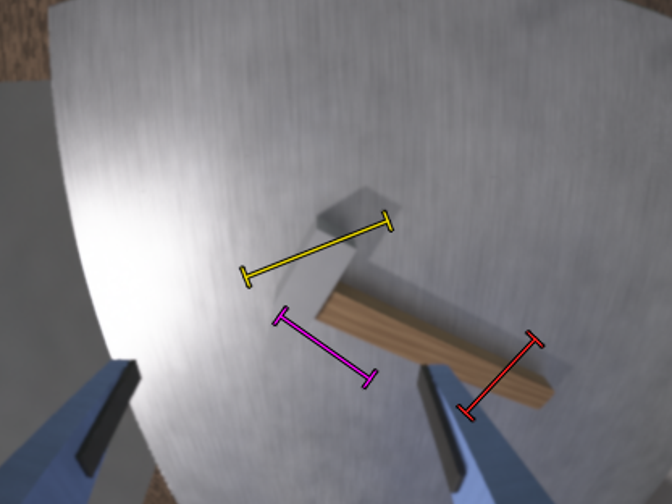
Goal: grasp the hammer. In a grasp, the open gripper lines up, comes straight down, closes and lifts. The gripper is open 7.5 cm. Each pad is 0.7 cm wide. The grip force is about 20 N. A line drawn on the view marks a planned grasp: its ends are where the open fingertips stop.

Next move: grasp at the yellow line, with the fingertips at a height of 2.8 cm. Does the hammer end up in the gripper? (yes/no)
no
